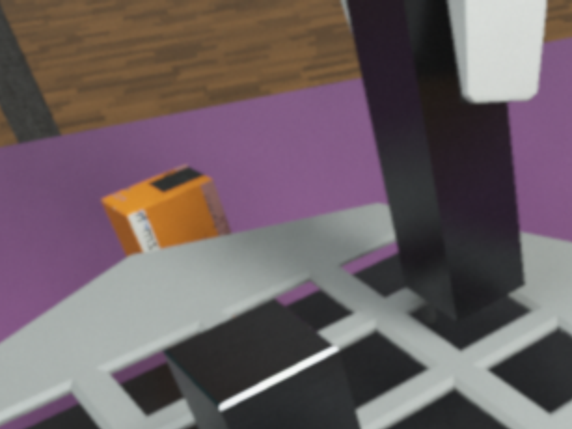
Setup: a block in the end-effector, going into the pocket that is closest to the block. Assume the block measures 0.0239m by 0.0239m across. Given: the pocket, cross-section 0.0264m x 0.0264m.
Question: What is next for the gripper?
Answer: It's lined up and straight, so guide it straight in.
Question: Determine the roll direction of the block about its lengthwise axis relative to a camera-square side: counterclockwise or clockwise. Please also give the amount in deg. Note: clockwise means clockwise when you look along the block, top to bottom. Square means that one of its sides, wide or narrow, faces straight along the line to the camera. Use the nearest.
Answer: Counterclockwise, 33°
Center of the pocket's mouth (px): [468, 308]
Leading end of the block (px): [465, 287]
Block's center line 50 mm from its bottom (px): [438, 110]
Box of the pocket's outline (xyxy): [403, 272, 533, 348]
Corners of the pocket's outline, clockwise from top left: [403, 308], [475, 272], [533, 307], [459, 348]
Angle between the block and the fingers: 25°
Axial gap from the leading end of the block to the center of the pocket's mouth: 7.2 mm
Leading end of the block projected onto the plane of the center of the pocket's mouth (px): [468, 308]
